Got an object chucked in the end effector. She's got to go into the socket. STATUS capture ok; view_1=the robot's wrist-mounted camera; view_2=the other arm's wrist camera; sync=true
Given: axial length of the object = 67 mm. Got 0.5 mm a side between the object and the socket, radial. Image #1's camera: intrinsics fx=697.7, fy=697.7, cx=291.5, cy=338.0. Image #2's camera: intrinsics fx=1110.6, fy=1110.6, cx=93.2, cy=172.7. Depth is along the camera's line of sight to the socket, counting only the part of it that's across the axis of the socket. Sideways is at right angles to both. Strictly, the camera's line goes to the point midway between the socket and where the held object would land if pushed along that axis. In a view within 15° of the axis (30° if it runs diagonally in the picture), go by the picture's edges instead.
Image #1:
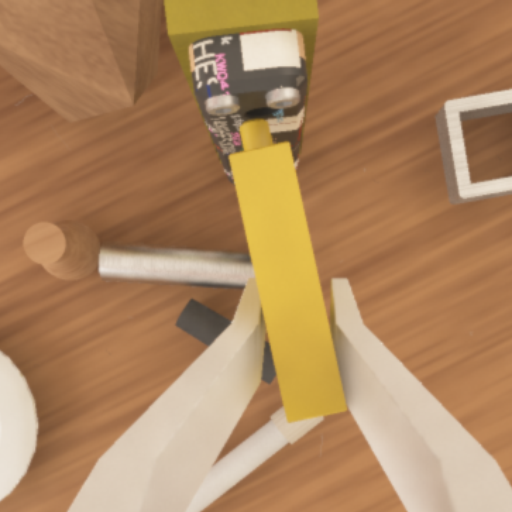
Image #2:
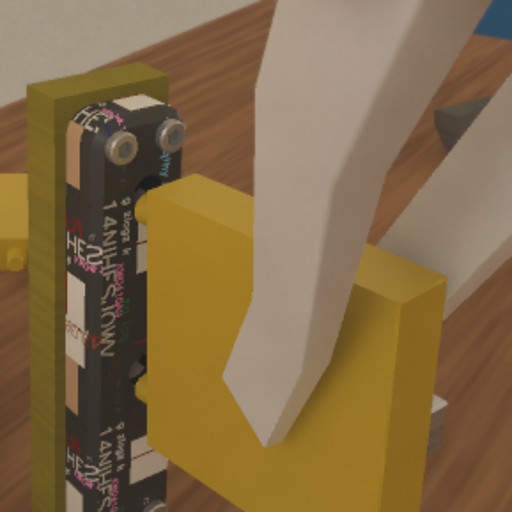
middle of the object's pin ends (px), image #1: [258, 146]
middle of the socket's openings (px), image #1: [265, 136]
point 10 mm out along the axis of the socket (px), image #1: [269, 176]
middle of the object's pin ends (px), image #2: [144, 299]
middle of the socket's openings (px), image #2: [146, 285]
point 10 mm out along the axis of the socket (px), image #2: [175, 305]
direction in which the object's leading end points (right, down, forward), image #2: [-0.64, -0.29, 0.71]
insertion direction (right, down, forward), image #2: [-0.56, -0.33, 0.76]
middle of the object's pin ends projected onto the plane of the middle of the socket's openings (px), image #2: [139, 295]
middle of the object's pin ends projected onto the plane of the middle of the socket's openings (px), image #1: [257, 139]
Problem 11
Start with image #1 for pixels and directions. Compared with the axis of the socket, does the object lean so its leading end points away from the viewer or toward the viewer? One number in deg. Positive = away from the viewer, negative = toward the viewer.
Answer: +1
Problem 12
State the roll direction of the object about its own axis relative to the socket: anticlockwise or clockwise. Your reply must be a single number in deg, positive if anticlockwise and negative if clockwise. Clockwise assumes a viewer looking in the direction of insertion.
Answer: +1
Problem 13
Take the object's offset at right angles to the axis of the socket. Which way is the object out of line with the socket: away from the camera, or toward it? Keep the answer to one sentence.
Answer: It is out of line away from the camera.
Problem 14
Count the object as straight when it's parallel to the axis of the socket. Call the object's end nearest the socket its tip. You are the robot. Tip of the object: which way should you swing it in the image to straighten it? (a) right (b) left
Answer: a
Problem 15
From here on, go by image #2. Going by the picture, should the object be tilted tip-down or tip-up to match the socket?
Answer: tip-up
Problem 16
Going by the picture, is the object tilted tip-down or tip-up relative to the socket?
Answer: tip-down
